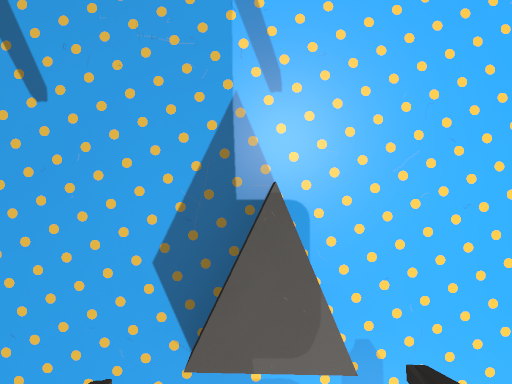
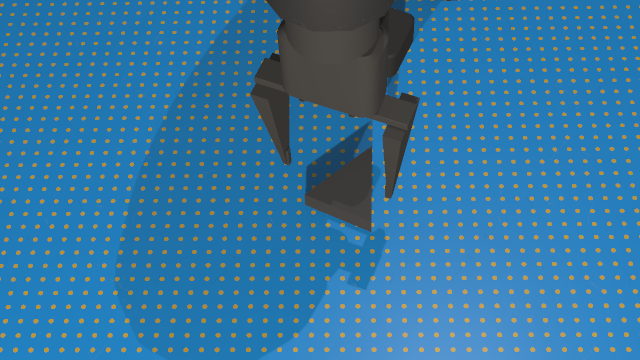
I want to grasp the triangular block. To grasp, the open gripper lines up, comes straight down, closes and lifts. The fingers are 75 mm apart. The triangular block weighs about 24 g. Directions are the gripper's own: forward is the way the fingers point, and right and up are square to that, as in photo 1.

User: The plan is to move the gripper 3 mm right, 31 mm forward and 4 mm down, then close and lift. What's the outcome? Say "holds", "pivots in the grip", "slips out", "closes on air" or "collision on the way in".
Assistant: holds

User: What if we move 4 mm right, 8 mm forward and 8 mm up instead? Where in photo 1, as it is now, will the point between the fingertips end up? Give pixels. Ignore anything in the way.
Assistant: (272, 333)

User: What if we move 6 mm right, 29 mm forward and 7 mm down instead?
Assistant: (277, 357)
